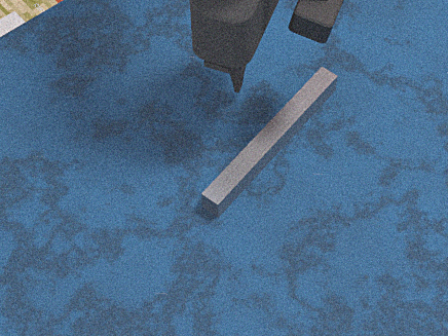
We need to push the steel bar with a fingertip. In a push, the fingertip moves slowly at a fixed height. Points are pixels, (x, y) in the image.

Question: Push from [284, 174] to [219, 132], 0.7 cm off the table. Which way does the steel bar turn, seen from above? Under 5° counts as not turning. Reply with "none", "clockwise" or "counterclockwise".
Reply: clockwise
